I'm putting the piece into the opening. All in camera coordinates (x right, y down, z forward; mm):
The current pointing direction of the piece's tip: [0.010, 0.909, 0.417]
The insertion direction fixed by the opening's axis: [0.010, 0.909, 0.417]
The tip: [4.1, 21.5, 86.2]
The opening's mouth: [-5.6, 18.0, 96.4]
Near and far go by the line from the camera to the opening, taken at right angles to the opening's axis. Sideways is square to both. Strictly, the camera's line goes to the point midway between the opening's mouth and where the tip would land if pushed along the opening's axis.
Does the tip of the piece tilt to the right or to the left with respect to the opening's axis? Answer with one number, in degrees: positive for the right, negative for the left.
0.0

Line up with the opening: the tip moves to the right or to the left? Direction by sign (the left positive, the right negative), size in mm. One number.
9.5

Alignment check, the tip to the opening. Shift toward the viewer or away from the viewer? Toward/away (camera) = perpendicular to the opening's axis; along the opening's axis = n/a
away
